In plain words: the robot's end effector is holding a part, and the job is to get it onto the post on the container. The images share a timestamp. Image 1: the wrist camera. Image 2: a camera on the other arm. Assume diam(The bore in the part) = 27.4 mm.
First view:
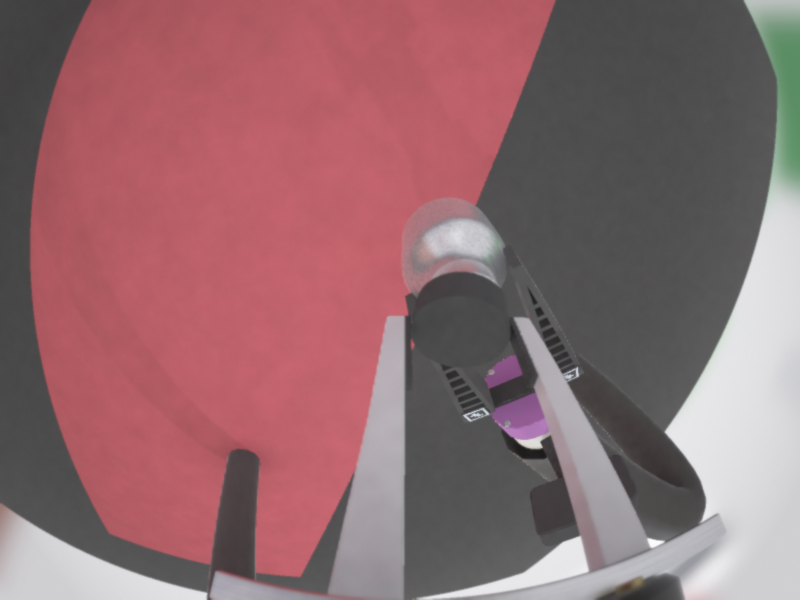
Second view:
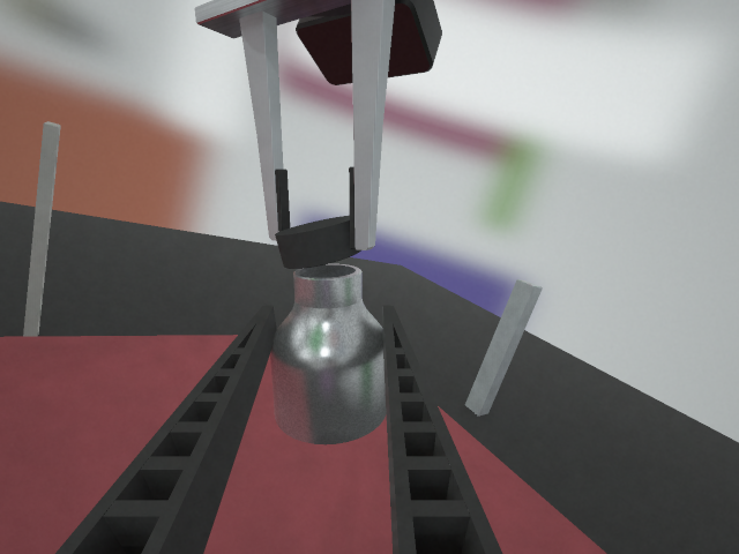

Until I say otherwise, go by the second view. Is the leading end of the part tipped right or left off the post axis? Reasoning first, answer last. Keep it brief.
Leading end at (323, 256)
10 mm back along its center line: (317, 232)
If it were straight, that would be at (323, 231)
The difference has a component of 5.3 px left
At about 2.56 px/mm, that's 5.3 / 2.56 = 2.1 mm
Its rear end leans asin(2.1 / 10) = 12° that way, so its leading end points right
Answer: right

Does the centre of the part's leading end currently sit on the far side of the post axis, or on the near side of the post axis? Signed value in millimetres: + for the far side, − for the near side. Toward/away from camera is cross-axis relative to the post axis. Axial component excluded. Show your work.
The second view: leading end at (323, 256), post at (327, 270)
The first view: leading end at (461, 309), post at (467, 305)
Let g be the gap along the axis, d the offset away from the second view's camera, and s the offset to the right in the second view
s ≈ -1.4 mm
In the second view it looks 5.7 mm out along the axis: 0.97 g + 0.23 d = 5.7
In the first view it looks 0.8 mm out along the axis: 0.58 g - 0.78 d - 0.24 s = 0.8
Solving: g = 5.1 mm, d = 3.2 mm
Answer: +3.2

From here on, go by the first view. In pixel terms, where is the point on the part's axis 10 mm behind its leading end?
(460, 329)

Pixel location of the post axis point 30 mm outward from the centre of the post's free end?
(482, 362)

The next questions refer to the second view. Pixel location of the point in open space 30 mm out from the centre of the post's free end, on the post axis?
(325, 192)

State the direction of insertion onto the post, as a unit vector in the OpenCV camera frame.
[0.00, 0.97, 0.25]

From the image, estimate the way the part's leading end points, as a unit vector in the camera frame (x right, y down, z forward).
[0.20, 0.94, 0.26]

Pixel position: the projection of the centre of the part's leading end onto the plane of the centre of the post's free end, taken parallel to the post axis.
(324, 268)

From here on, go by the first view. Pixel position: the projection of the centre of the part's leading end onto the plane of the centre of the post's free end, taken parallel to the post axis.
(459, 301)
